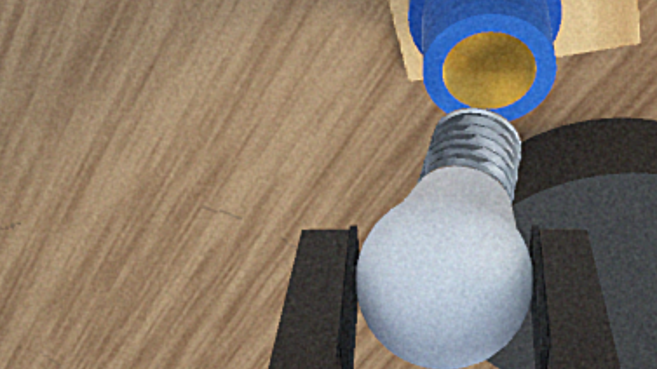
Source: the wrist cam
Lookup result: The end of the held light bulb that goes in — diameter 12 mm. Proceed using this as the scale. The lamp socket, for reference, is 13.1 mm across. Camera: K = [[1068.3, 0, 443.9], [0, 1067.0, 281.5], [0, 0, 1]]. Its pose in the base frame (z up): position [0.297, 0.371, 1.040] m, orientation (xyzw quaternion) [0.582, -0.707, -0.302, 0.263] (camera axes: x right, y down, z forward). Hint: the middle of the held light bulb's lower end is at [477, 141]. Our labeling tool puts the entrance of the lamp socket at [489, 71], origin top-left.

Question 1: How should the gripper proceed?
Tilt the held light bulb's rear end 11° to the right, pivoting on its leading end. Move the held light bulb 2.3 mm to the right. Then push it straight in.

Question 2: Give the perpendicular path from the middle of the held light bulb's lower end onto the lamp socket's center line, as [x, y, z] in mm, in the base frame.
[-0.6, -2.3, 0.0]

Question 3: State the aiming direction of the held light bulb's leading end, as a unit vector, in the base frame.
[-0.04, -0.19, -0.98]

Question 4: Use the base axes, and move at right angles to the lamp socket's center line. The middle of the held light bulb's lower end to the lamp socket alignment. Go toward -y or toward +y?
-y

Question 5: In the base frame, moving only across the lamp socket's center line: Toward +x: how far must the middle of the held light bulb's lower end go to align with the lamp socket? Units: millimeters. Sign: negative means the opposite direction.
-0.6
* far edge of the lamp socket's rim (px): [491, 108]
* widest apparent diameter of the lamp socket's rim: 94 px
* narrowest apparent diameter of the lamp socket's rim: 77 px
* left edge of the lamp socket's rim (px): [442, 75]
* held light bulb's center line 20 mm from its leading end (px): [451, 250]
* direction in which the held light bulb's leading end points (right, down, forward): [0.17, -0.72, 0.67]
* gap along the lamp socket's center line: 15.3 mm
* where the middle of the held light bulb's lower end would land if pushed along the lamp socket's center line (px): [472, 70]
